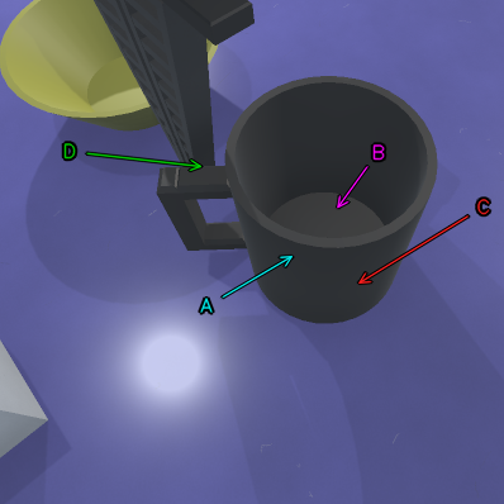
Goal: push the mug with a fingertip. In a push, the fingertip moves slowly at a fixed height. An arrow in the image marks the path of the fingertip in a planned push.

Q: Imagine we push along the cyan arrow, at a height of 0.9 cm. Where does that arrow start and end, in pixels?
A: From (222, 297) to (291, 256)

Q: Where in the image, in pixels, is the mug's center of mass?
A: (313, 218)

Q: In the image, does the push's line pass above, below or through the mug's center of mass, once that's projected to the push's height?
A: Through it

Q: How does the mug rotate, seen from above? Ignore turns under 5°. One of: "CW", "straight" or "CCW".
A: straight
